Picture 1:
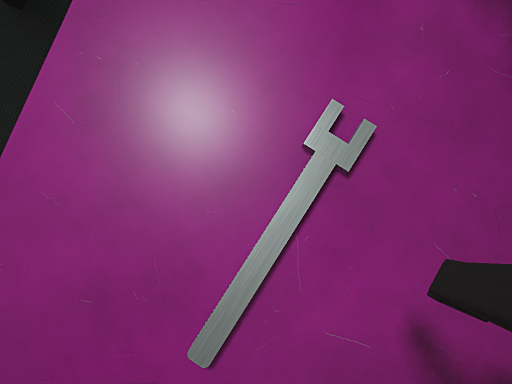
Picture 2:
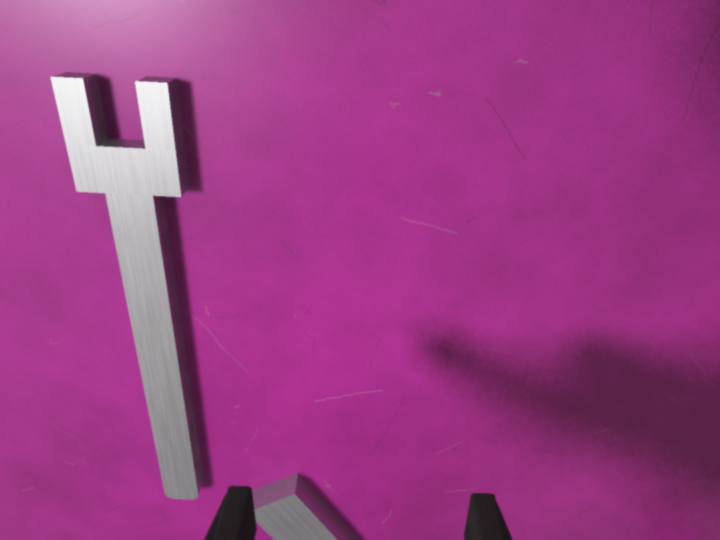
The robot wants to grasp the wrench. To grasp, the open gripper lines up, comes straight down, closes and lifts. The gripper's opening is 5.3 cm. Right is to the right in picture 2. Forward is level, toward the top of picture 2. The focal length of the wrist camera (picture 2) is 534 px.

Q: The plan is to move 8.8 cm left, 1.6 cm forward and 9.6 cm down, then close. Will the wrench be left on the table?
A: No

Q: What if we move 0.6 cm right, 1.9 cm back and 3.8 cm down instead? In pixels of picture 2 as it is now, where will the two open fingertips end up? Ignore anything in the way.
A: [302, 444] and [462, 449]

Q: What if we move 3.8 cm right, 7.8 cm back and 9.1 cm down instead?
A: [389, 448] and [502, 451]

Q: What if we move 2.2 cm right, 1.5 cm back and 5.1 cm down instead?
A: [350, 409] and [503, 414]

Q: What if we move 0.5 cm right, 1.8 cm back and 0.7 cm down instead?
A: [282, 529] and [474, 535]
